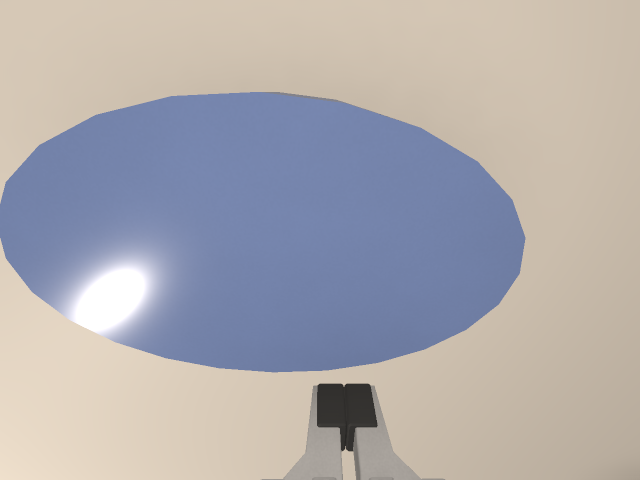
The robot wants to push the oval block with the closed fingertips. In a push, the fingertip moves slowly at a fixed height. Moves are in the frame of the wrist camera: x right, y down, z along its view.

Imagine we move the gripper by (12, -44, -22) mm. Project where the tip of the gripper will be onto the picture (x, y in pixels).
(386, 292)

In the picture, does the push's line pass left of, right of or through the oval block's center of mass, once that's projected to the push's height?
Right of it

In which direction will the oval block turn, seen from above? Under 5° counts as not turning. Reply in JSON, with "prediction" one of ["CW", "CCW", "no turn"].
{"prediction": "CCW"}
